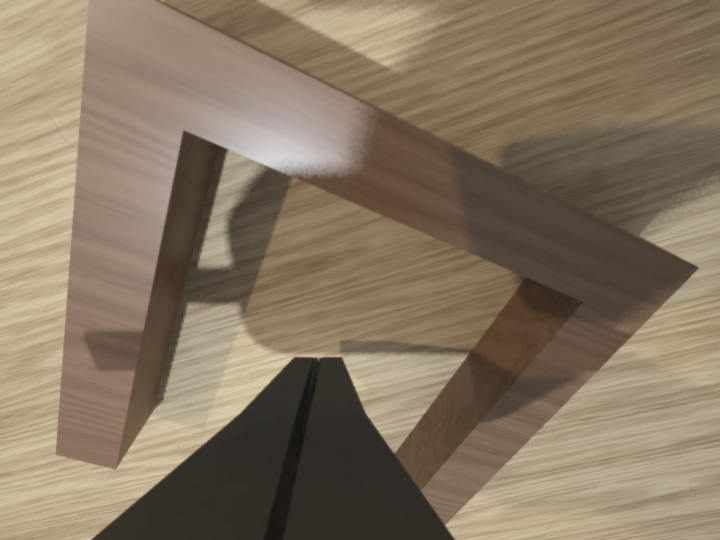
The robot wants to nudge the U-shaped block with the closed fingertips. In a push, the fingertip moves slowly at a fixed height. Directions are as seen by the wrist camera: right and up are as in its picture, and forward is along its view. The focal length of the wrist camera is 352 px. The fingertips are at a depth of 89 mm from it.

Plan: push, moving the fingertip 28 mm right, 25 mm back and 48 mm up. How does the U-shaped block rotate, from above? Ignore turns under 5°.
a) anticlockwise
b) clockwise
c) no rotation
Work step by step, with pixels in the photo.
The push goes from [319, 366] to [456, 138].
In the photo, it goes mostly up.
The center of mass is at [349, 309]. Projected to the push's height, it's at [349, 316].
The push's line passes through the center of mass.
Pushing up, through the center of mass, slides it with almost no turn.
Answer: c

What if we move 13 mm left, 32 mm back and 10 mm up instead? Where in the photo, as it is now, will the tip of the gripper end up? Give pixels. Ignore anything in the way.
[217, 360]

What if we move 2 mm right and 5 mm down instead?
[327, 388]
